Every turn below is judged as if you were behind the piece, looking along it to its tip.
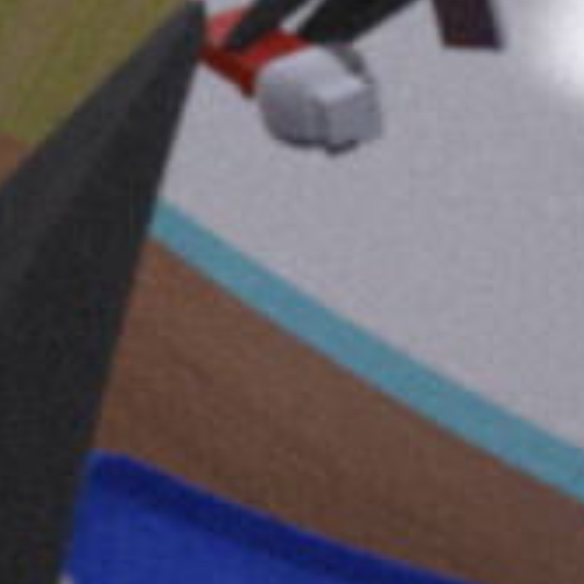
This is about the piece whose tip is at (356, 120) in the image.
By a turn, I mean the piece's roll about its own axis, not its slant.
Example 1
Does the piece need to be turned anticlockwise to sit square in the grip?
no
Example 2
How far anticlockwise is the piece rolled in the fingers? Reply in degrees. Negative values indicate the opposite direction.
10
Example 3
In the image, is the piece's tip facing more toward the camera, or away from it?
toward
